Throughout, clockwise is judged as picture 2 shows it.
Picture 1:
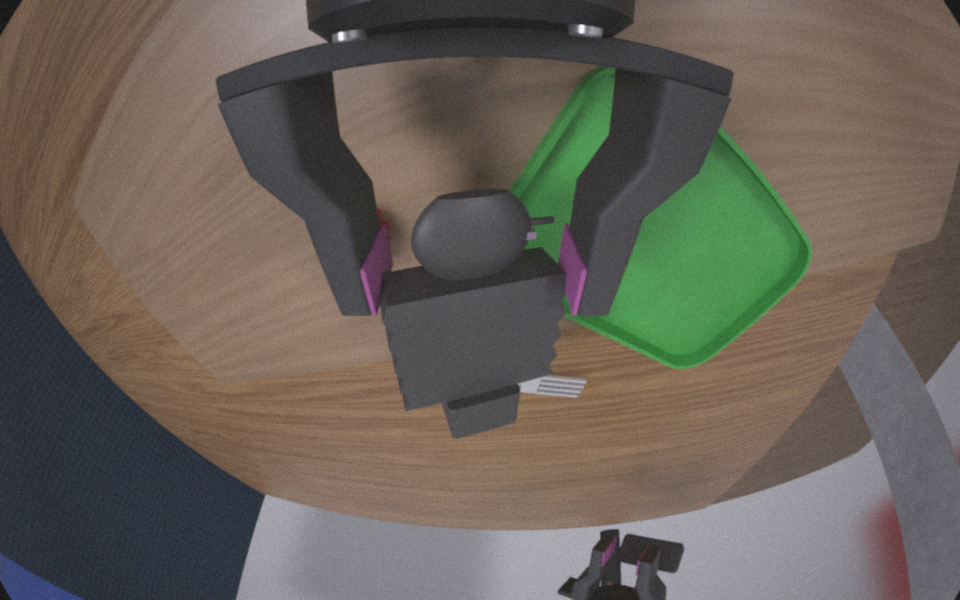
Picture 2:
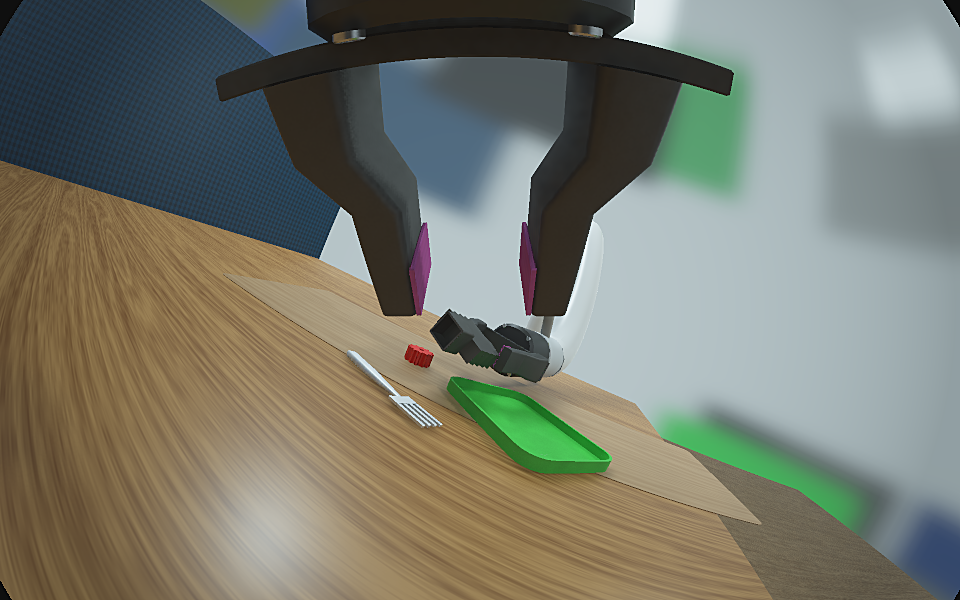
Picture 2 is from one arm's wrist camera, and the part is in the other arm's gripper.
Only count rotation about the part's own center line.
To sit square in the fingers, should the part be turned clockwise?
no
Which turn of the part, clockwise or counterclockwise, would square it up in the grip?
counterclockwise
